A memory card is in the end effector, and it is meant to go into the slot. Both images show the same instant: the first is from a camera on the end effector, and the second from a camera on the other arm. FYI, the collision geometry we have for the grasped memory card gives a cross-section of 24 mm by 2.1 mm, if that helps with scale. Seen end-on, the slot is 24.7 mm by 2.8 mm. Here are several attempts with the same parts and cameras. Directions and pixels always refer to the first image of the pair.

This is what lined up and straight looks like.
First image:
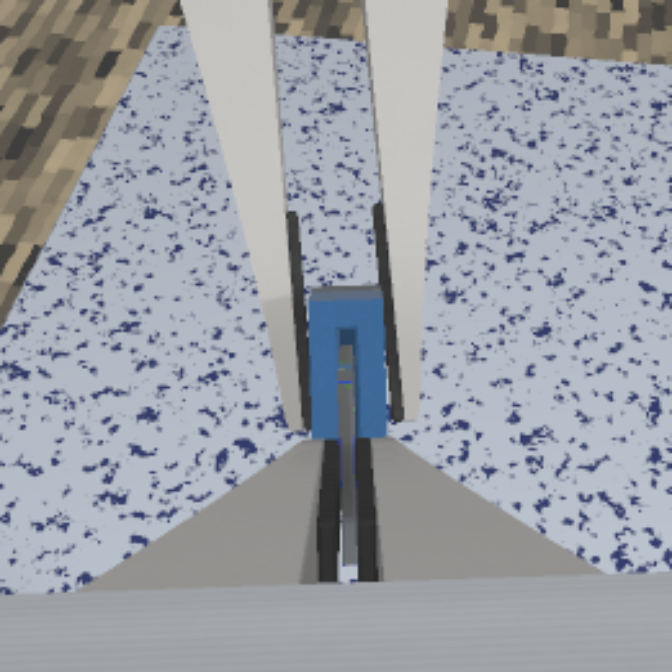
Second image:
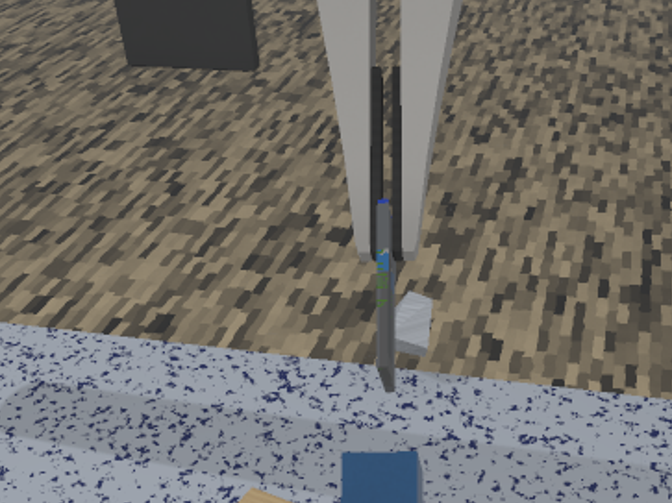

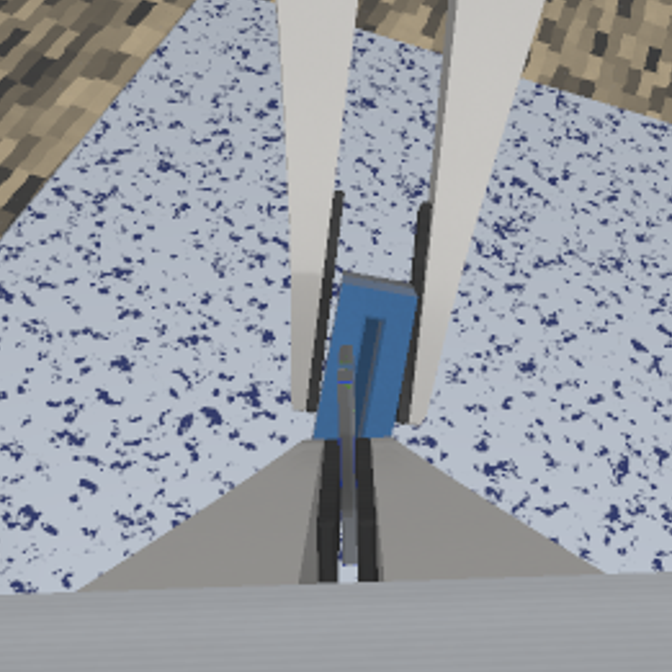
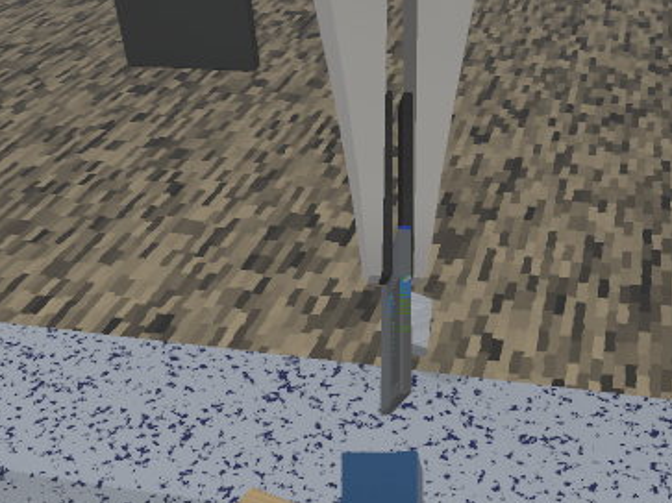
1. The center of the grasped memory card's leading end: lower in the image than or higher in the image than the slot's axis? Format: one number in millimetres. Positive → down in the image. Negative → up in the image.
2.4

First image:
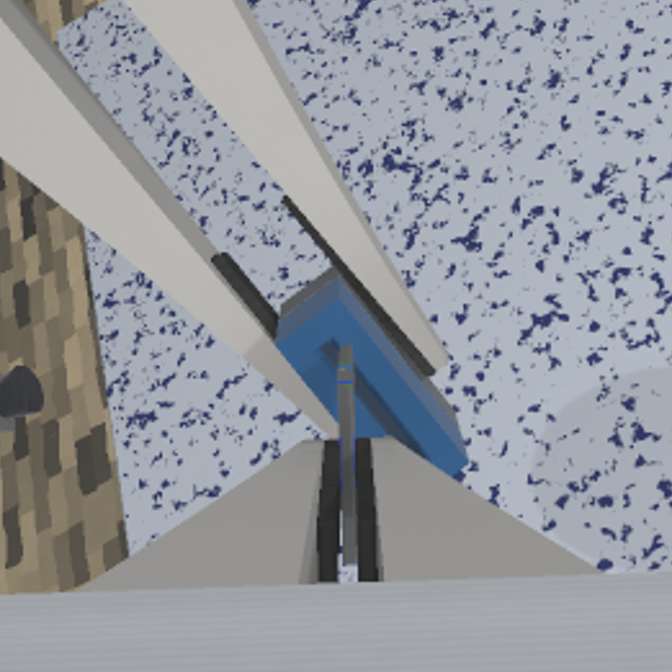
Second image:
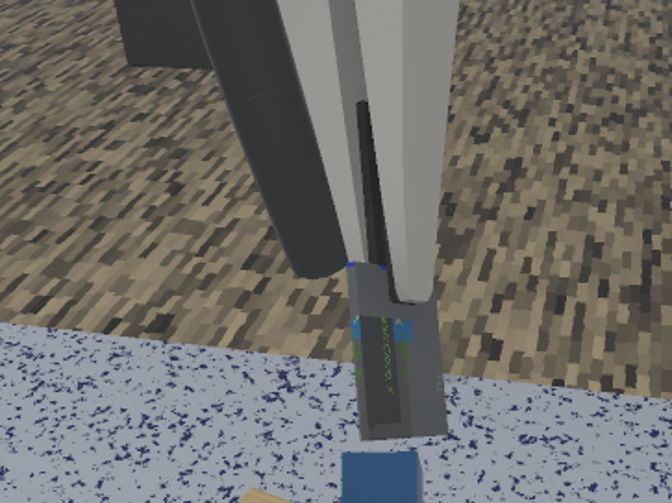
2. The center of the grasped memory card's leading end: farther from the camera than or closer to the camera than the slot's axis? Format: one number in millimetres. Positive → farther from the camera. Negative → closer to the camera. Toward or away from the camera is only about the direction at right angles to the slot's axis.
0.9
